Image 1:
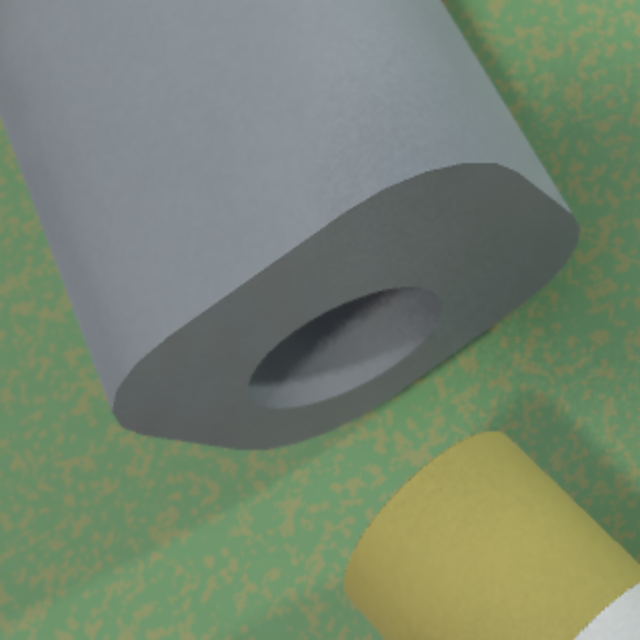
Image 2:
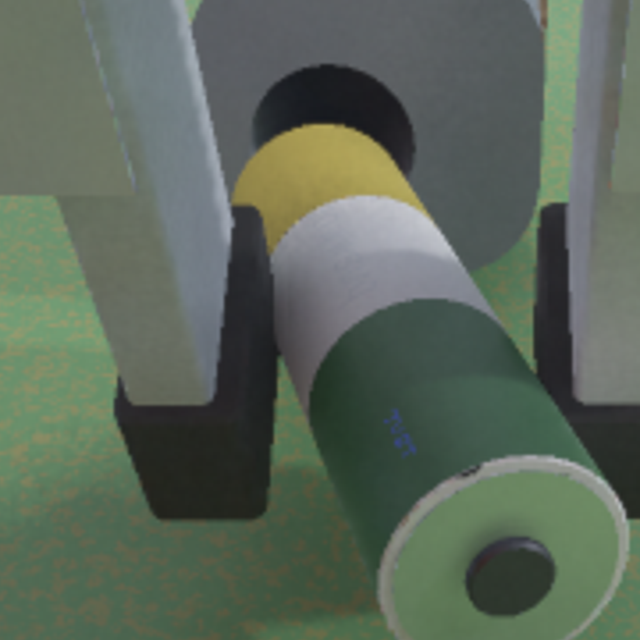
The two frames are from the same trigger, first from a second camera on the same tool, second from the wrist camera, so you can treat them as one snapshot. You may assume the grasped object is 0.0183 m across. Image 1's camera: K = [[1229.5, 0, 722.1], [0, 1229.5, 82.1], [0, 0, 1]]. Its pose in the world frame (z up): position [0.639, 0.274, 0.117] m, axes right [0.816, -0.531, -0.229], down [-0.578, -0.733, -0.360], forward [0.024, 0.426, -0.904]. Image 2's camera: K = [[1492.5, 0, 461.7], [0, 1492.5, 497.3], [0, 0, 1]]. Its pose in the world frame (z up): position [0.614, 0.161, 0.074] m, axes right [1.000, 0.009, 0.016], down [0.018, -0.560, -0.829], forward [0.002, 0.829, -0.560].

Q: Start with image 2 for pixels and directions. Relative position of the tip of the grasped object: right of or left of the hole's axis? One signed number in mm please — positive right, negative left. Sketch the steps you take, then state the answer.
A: Tip at [318, 208], hole at [332, 146]
Gap along the axis ≈ 17.3 mm
Pushed straight in, it lands at [331, 147]
Its miss has a component of 0.5 px left
Scale that way ≈ 8.9 px/mm
Offset = 0.5 / 8.9 = 0.1 mm
=> -0.1

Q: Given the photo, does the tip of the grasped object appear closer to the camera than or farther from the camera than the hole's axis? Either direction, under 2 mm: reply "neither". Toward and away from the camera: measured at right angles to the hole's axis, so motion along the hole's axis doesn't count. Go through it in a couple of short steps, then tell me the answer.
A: Image 2: tip at [318, 208], hole at [332, 146]
Image 1: tip at [428, 512], hole at [349, 348]
Let g be the gap along the axis, d the offset away from image 2's camera, and s the offset to the right in image 2
s ≈ -0.1 mm
In image 2 it looks 6.5 mm out along the axis: 0.37 g + 0.93 d = 6.5
In image 1 it looks 15.9 mm out along the axis: 0.92 g + 0.4 d - 0.05 s = 15.9
Solving: g = 17.2 mm, d = 0.1 mm
=> neither

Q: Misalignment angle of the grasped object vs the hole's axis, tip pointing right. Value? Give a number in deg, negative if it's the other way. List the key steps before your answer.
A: Tip at [318, 208]
50 mm back along its center line: [449, 459]
If it were straight, that would be at [260, 471]
The difference has a component of 181.8 px right
At about 13.06 px/mm, that's 181.8 / 13.06 = 13.9 mm
Its rear end leans asin(13.9 / 50) = 16° that way, so its tip points left
=> -16
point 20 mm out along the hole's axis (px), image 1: [441, 538]
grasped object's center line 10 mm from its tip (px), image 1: [504, 592]
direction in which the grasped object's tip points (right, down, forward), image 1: [-0.74, -0.54, 0.40]
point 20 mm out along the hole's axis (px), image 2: [316, 217]
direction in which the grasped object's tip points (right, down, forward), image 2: [-0.28, -0.54, 0.79]
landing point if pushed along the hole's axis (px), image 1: [349, 349]

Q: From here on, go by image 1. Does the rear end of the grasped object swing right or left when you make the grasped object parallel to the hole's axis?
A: left

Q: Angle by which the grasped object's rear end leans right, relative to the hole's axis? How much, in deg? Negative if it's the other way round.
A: 16
